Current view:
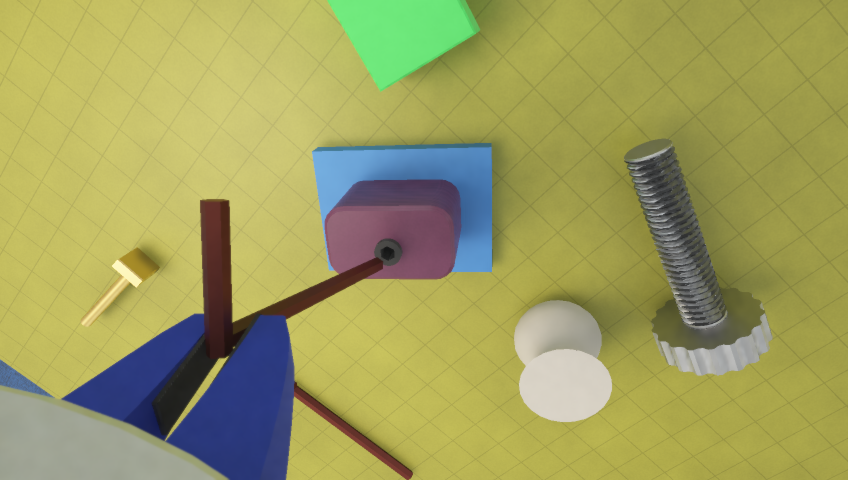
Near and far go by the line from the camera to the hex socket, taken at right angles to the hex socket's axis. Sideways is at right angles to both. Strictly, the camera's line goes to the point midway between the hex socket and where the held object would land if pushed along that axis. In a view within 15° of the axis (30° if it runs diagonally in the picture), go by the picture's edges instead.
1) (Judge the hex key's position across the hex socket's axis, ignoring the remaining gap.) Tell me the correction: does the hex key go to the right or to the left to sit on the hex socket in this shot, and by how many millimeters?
To the right, 1.6 millimeters
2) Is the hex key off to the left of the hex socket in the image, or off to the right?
It's off to the left.
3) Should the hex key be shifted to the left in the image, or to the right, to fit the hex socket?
It should be shifted to the right.
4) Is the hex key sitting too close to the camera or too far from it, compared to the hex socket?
Too far
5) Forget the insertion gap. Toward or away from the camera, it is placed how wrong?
Too far away from the camera
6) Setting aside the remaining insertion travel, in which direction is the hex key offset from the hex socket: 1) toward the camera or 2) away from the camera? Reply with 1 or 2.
2
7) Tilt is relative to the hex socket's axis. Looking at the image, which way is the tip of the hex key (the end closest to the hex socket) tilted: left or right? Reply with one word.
right
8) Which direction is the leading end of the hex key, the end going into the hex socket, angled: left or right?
right
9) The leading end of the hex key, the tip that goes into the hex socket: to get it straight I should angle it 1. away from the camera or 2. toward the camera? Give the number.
2
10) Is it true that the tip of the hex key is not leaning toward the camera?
Yes
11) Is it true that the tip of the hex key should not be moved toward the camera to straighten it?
No
